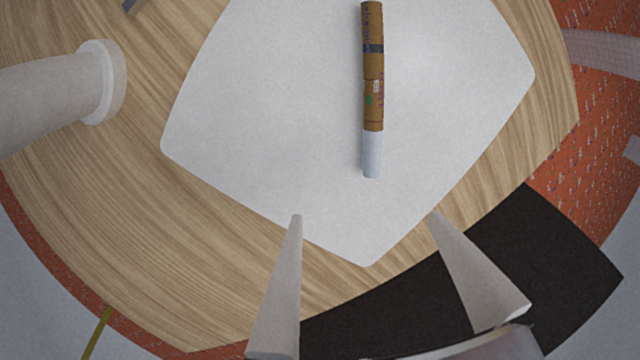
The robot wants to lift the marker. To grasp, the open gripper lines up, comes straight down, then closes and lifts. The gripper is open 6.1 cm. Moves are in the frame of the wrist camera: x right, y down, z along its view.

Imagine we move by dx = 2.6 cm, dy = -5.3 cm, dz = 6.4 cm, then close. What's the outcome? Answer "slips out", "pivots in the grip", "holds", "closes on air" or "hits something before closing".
closes on air

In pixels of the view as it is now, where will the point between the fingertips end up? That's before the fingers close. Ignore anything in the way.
[384, 134]

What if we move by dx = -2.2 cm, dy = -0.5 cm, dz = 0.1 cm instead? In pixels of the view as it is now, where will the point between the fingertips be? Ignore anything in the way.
[321, 211]

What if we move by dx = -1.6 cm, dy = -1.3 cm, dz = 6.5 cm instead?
[329, 187]
